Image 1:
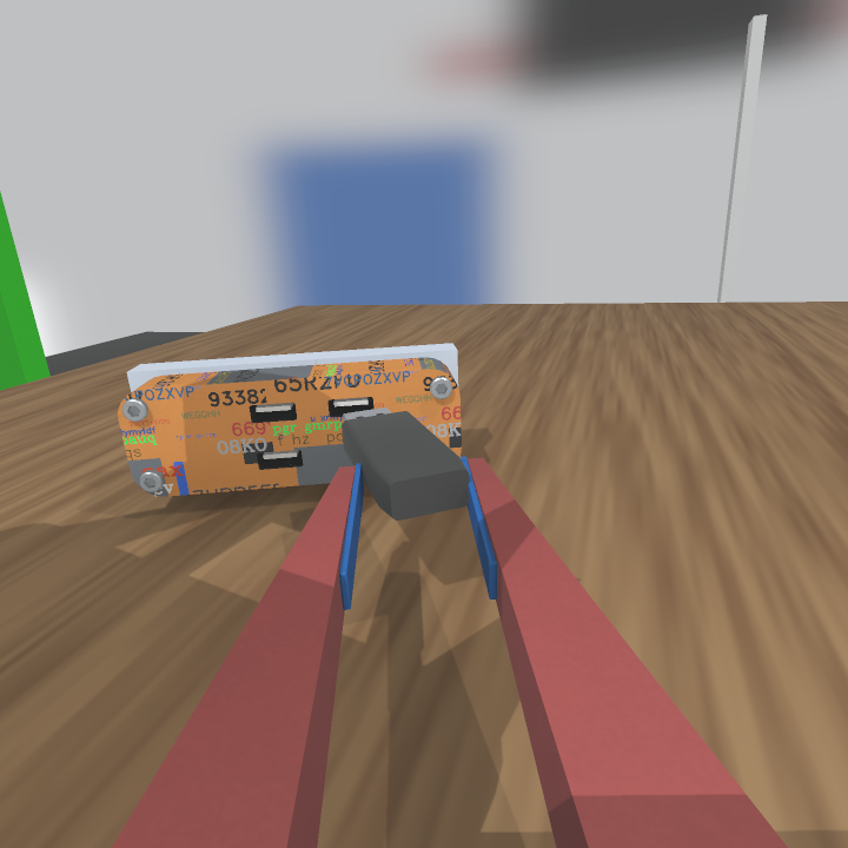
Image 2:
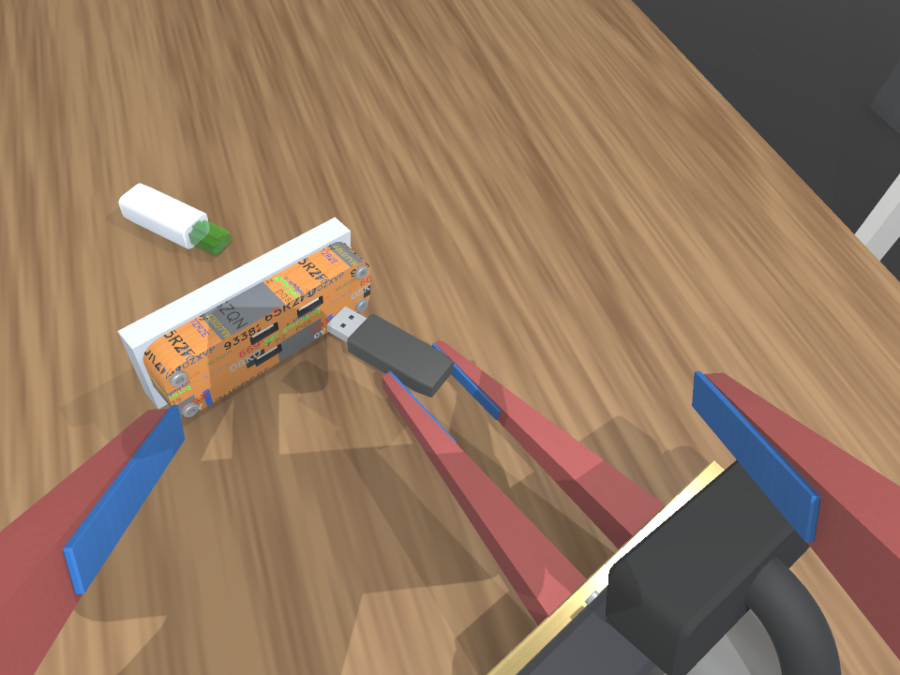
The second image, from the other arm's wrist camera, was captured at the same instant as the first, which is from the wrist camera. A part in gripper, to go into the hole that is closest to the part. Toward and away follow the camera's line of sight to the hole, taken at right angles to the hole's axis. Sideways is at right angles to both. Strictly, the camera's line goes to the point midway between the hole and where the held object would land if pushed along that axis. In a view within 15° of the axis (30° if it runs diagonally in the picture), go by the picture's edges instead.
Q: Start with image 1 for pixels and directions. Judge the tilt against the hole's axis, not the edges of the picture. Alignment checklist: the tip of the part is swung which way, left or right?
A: left

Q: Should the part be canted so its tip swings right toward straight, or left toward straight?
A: Right

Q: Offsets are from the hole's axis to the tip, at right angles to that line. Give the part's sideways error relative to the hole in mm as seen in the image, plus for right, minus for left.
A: +4 mm

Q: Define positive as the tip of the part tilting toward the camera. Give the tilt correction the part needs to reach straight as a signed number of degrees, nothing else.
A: 3

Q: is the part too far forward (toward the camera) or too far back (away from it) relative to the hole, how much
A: too far forward, 1 mm

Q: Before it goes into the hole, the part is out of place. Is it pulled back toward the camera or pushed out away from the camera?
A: Pulled back
